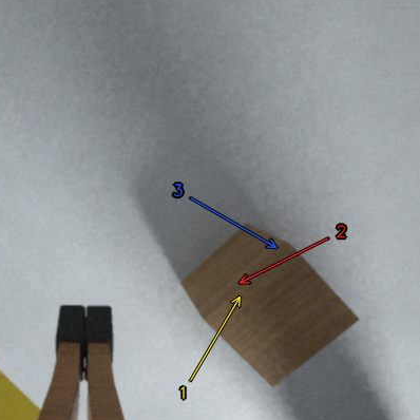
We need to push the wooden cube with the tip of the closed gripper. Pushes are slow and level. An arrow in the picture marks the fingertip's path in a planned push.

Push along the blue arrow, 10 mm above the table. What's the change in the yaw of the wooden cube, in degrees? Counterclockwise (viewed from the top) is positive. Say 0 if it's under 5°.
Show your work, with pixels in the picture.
The push goes from [190, 197] to [276, 247].
In the picture, it goes mostly right.
The center of mass is at [258, 298]. Projected to the push's height, it's at [246, 287].
The push's line passes above the center of mass.
Pushing right, above the center of mass, turns it clockwise.
Answer: -46
